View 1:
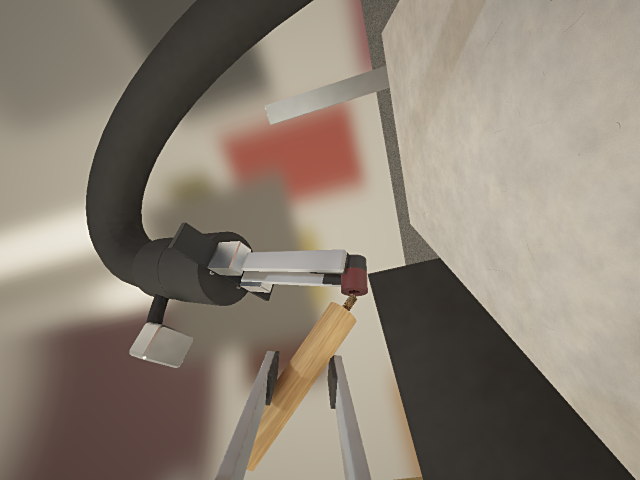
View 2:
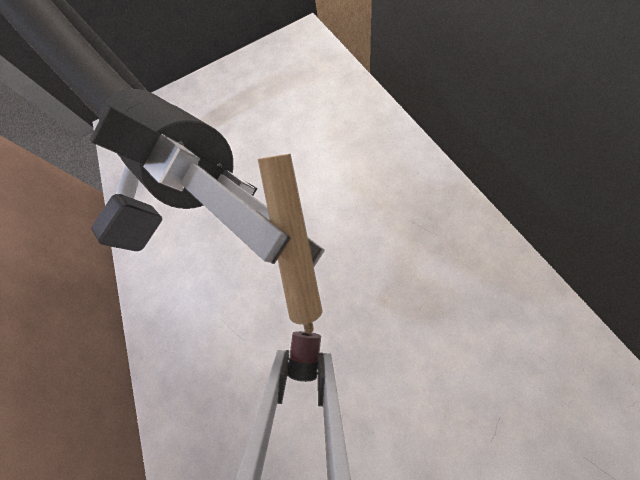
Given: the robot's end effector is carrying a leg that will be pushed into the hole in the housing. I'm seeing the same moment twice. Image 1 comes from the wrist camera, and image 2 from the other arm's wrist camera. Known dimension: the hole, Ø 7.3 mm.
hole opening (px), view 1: [354, 292]
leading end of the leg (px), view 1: [353, 296]
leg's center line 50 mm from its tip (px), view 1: [308, 362]
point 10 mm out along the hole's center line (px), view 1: [354, 306]
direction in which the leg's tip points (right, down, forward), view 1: [0.60, -0.69, 0.42]
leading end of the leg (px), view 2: [309, 330]
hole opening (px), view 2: [306, 334]
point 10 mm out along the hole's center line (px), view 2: [308, 317]
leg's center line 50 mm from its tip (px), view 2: [294, 257]
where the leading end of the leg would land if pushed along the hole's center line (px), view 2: [308, 334]
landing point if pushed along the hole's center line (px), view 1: [353, 292]
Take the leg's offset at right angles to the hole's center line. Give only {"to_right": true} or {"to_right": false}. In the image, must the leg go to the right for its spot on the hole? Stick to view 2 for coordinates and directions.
{"to_right": false}
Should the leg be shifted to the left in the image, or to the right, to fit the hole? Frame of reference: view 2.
It should be shifted to the left.
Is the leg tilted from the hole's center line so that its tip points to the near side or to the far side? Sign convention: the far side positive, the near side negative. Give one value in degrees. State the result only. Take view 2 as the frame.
31
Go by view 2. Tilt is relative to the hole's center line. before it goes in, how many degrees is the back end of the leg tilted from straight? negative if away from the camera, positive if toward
+31°
